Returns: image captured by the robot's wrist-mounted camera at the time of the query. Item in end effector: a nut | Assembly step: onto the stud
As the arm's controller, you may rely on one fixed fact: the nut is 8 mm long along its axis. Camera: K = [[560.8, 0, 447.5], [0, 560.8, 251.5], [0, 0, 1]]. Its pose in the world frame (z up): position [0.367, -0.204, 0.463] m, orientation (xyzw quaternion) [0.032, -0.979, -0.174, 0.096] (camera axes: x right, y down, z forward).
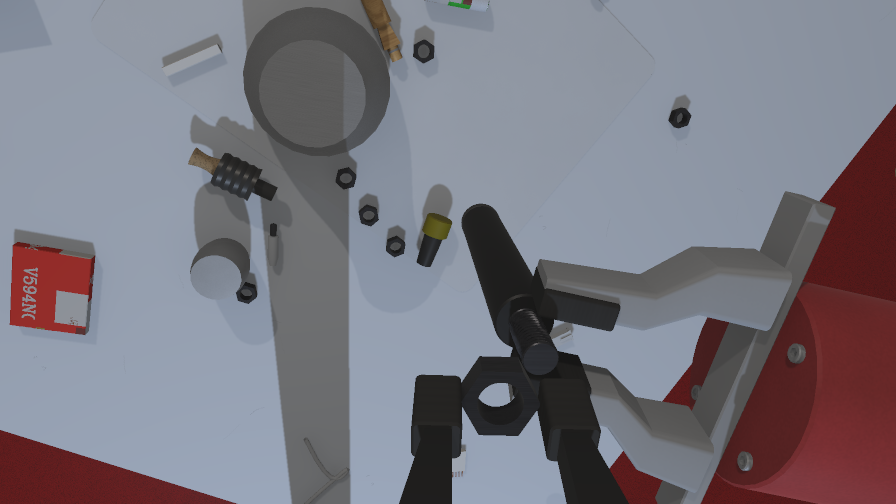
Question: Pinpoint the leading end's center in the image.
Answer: (496, 386)
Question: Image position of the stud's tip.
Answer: (540, 359)
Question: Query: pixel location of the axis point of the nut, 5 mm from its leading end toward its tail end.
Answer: (498, 396)
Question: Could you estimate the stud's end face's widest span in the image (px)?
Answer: 37 px
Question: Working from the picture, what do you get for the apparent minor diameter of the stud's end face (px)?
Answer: 32 px
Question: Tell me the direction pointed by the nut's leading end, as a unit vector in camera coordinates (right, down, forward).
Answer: [-0.02, -0.24, 0.97]
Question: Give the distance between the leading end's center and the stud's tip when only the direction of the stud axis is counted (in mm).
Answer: 9.2 mm
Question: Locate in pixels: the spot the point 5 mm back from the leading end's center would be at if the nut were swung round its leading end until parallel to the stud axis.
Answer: (499, 398)
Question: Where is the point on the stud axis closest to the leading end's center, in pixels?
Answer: (549, 378)
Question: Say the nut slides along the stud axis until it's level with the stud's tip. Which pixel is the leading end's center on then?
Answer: (491, 367)
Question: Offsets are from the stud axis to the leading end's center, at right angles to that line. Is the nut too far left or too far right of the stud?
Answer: left
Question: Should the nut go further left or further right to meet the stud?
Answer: right
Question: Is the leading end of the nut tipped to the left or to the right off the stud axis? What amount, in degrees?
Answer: Right, 1°
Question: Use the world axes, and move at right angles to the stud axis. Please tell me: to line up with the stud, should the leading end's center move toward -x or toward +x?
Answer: -x
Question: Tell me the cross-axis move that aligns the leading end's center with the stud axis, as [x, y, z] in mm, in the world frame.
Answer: [-12.5, -3.0, 1.4]
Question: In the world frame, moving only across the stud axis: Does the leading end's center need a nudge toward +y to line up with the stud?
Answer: No
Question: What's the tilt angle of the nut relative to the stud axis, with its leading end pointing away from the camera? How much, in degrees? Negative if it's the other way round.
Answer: 6
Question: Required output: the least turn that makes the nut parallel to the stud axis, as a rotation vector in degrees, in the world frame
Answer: [-5, -3, 0]
